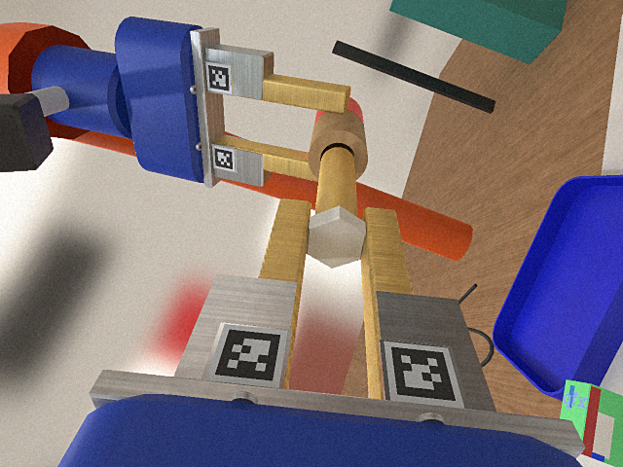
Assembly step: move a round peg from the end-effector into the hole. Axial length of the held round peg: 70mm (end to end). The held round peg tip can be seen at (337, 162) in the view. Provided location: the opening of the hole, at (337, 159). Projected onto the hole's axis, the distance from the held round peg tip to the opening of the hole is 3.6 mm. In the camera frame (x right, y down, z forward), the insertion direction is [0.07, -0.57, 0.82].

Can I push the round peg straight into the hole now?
Yes. It's lined up and straight, so guide it straight in.
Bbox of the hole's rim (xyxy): [320, 142, 355, 175]
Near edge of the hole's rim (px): (338, 142)
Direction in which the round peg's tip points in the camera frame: [0.07, -0.57, 0.82]
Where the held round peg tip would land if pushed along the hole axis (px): (337, 159)
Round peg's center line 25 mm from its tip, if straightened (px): (336, 185)
